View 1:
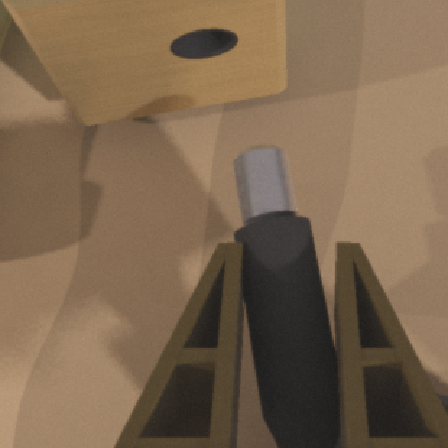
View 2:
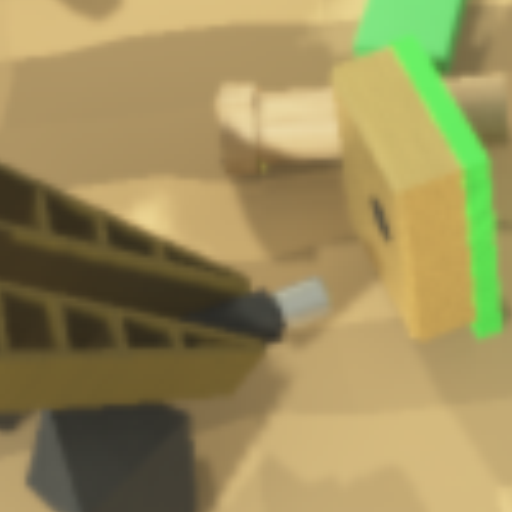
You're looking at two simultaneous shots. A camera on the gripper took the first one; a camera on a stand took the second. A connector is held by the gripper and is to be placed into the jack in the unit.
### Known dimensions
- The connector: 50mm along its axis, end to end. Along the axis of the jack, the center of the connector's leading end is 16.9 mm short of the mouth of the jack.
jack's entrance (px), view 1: [204, 44]
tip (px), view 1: [258, 150]
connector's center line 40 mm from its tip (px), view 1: [300, 388]
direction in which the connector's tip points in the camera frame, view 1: [-0.18, -0.88, 0.44]
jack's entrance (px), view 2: [380, 218]
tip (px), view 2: [328, 293]
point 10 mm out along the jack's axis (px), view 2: [341, 233]
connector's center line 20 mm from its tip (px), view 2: [248, 323]
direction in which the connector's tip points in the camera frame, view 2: [0.91, -0.33, 0.25]
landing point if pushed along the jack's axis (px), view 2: [394, 268]
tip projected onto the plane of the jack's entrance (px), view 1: [243, 64]
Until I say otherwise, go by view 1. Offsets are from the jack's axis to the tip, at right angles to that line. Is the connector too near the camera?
No
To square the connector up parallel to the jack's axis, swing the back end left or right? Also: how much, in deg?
0°
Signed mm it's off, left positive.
-6.4 mm
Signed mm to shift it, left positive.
6.4 mm
